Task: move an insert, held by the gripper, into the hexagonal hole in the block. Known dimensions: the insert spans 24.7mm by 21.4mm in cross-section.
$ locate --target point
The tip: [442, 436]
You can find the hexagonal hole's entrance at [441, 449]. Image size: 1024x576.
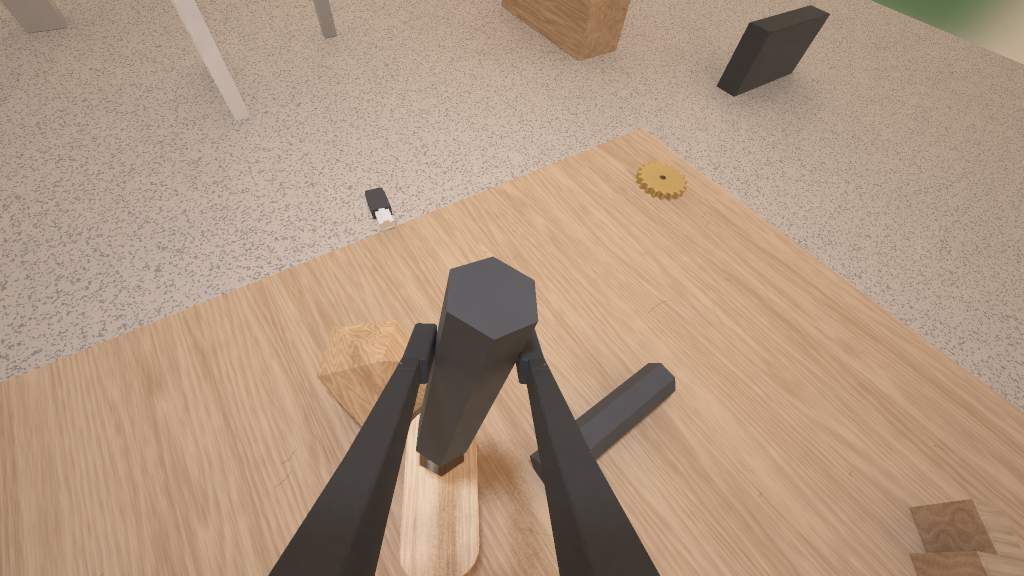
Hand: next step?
Tilt the insert's upper end 9° to the left and 3° toward the bottom of the picture, pivoting on its tip. Turn it 3° anticlockwise, as seen from its upper end. Move the insert 2 mm to the left and 3 mm toward the top of the picture. Then slide it straight in.
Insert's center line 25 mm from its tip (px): [449, 416]
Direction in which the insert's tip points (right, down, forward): [-0.26, 0.61, 0.75]
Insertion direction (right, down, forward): [-0.11, 0.57, 0.81]
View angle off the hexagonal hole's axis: 13°

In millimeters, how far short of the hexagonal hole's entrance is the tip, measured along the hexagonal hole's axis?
Unclear when looking along the axis: about 26 to 49 mm. A side view would help.
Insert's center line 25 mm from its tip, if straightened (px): [439, 419]
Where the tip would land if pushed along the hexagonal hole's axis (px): [445, 454]
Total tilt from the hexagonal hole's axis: 10°
